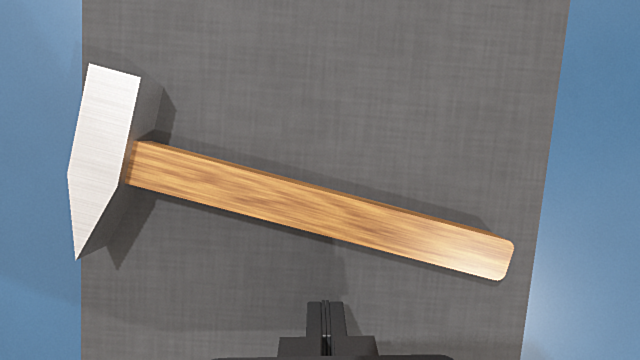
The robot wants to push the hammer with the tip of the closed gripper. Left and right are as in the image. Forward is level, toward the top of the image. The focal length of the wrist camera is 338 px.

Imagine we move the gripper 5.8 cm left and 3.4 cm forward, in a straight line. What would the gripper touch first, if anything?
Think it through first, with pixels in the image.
Path of the gripper's tip: [325, 314] to [214, 252]
Height above the table: 0.8 cm to 0.8 cm
Nothing is in the way.
Answer: Nothing

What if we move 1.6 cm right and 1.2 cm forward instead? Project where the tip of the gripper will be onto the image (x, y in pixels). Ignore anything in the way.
[354, 291]

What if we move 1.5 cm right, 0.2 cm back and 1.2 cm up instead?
[355, 330]
